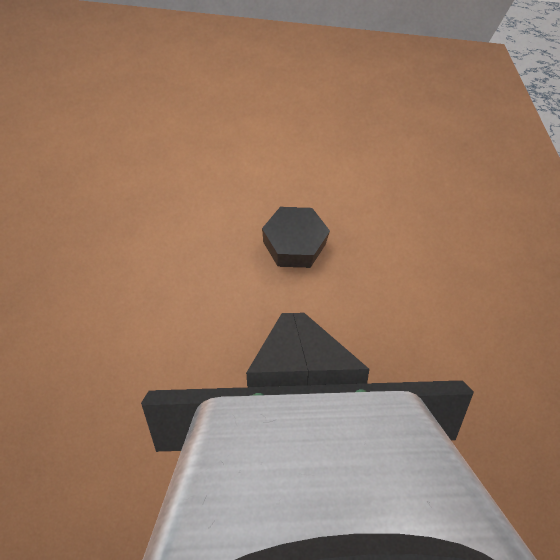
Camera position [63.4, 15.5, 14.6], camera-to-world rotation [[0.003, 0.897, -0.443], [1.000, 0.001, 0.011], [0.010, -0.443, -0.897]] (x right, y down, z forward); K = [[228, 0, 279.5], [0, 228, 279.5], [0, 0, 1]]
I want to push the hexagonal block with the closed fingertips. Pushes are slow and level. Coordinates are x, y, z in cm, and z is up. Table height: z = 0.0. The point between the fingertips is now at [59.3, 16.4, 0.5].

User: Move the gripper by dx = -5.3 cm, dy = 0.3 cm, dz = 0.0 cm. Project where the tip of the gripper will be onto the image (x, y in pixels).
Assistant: [294, 249]

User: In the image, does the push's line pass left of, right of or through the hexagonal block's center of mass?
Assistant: Through it

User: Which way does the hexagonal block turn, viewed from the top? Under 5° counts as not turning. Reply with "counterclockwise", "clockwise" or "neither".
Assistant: neither

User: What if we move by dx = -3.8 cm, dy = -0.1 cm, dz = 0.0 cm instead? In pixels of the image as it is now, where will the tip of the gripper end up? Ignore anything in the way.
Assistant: [289, 266]
